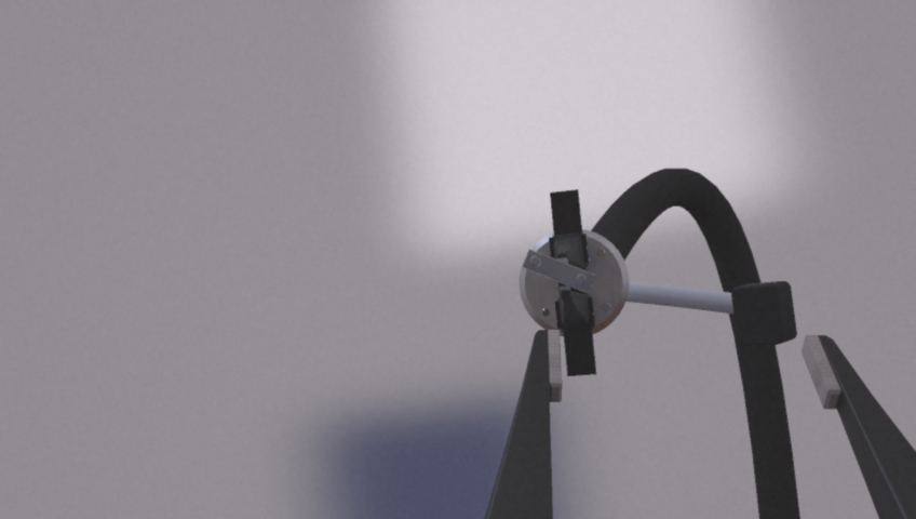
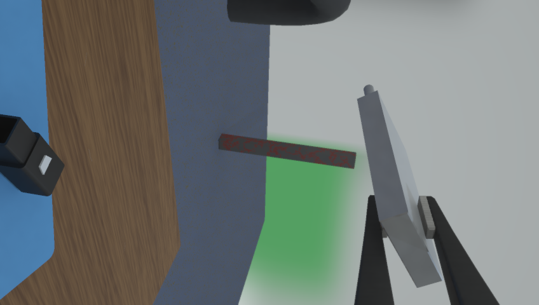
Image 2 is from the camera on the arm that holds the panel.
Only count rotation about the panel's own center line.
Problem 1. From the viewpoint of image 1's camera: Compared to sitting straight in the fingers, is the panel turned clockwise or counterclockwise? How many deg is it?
27° clockwise
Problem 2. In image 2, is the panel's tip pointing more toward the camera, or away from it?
Away
